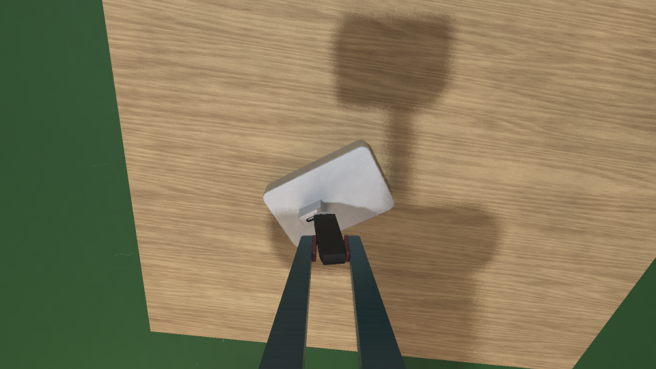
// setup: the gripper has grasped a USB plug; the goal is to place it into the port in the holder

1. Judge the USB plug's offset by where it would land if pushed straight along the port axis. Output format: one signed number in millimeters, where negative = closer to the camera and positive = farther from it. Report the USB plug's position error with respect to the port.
-5.0
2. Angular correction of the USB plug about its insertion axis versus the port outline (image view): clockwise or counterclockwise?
counterclockwise
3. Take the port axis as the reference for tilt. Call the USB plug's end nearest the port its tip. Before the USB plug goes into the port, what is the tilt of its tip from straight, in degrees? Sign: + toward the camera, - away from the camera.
-5°
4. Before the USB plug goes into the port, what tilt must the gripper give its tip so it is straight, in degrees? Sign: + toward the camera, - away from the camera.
+5°
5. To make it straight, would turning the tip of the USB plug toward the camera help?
Yes
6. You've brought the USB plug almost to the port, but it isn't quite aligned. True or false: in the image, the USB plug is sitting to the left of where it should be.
False
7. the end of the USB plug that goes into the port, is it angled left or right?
left
